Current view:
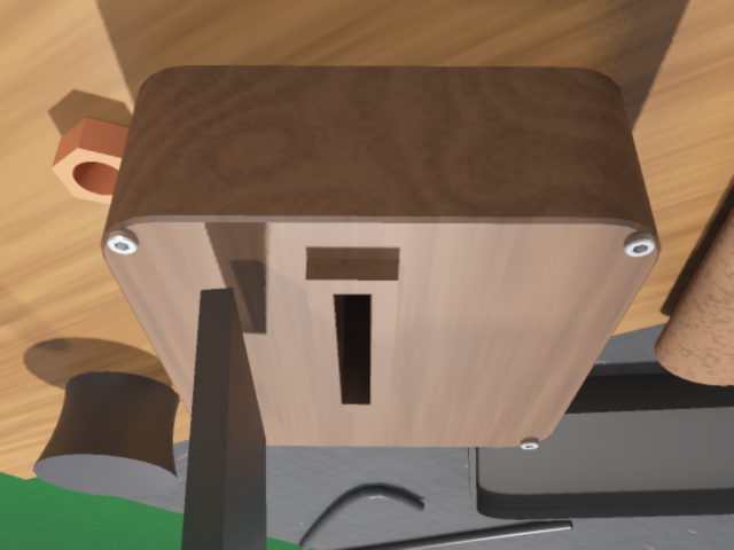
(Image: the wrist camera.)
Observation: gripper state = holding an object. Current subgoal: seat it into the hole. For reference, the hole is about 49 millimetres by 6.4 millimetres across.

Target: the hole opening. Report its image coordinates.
(354, 357)

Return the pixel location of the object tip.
(237, 373)

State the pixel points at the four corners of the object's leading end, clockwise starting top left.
(200, 288), (232, 286), (266, 438), (241, 440)

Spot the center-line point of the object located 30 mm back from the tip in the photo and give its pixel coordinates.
(233, 535)

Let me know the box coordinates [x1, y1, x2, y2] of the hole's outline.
[333, 294, 371, 404]

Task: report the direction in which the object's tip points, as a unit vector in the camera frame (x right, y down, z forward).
[-0.10, -0.74, 0.67]

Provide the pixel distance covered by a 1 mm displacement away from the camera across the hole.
2.2

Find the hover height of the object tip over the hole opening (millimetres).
8.8 mm

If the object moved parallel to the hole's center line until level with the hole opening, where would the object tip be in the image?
(242, 330)

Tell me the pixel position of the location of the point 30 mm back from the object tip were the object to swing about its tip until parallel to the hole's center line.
(218, 546)

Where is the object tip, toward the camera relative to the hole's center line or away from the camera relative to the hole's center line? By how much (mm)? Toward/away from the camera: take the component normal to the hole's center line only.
Toward, 8.7 mm

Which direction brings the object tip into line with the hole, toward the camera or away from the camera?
Away

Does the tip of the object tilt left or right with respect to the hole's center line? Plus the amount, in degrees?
Left, 4.8°

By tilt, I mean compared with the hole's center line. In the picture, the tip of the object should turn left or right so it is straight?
right

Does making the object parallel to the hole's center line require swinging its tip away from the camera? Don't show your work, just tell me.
No

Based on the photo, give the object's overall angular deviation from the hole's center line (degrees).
11.2°
